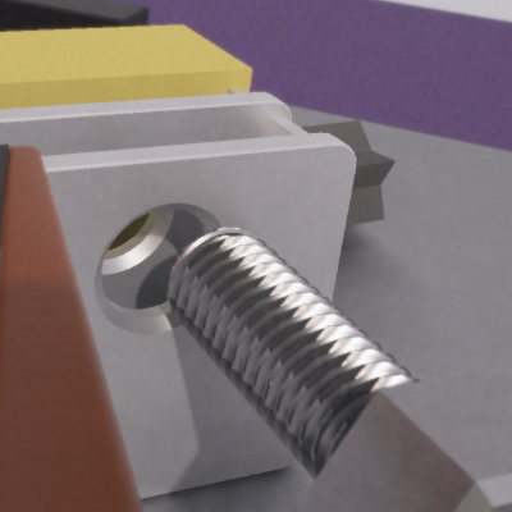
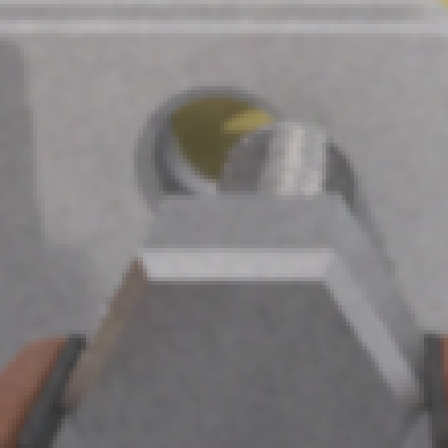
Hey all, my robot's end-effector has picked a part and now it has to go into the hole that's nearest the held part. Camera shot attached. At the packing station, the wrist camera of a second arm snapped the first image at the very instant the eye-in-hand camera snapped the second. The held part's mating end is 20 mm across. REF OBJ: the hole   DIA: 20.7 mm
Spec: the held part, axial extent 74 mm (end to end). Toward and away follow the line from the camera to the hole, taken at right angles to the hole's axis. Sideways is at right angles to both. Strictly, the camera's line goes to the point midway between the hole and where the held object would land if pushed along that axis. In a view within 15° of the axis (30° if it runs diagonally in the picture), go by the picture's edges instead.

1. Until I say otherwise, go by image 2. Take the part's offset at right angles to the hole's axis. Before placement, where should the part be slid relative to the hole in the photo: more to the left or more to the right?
It should be slid more to the left.
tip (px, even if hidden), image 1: [216, 276]
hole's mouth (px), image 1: [163, 270]
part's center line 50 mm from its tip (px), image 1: [393, 457]
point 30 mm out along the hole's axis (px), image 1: [252, 370]
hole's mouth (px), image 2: [219, 168]
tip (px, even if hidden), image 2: [289, 184]
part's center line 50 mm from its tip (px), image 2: [262, 315]
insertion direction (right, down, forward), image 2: [-0.03, -0.40, 0.92]
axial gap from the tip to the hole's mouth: 0 mm
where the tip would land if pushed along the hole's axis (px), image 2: [290, 184]
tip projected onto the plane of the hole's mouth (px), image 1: [215, 275]
